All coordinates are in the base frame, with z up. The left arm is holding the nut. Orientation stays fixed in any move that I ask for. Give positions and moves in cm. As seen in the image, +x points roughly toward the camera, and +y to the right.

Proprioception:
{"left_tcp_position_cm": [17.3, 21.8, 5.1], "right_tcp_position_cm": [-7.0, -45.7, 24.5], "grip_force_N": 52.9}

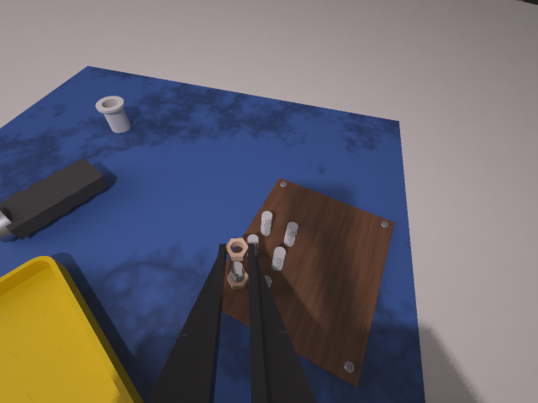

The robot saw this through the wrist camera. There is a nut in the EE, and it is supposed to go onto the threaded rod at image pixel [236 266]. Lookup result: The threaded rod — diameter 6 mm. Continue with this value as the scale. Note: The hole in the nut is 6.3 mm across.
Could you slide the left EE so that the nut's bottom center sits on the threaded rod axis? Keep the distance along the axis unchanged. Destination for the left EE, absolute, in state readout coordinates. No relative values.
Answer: [18.0, 21.7, 5.1]

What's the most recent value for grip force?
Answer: 52.9 N

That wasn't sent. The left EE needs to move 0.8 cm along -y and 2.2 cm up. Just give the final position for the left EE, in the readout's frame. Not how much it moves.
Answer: [17.3, 21.0, 7.3]
